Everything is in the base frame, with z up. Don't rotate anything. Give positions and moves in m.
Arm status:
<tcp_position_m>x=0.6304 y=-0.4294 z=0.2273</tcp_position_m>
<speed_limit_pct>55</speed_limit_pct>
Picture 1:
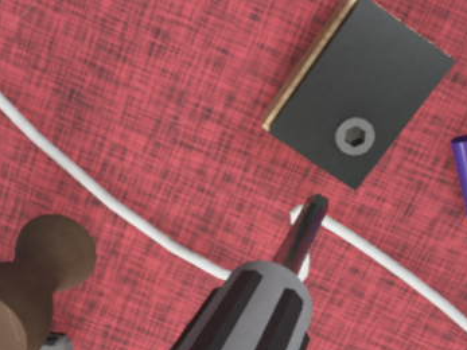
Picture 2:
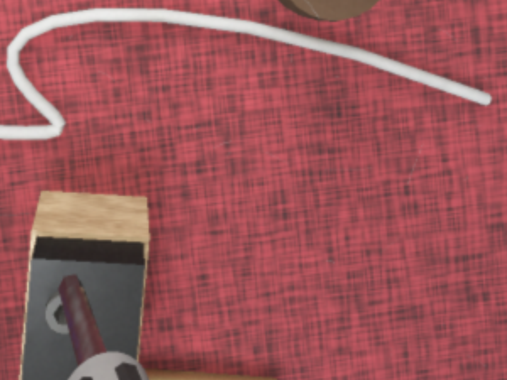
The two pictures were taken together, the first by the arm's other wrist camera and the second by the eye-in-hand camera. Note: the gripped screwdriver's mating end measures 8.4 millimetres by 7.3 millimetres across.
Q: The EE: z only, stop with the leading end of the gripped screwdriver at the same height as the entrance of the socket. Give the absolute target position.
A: x=0.6304 y=-0.4294 z=0.2065
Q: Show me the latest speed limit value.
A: 55%
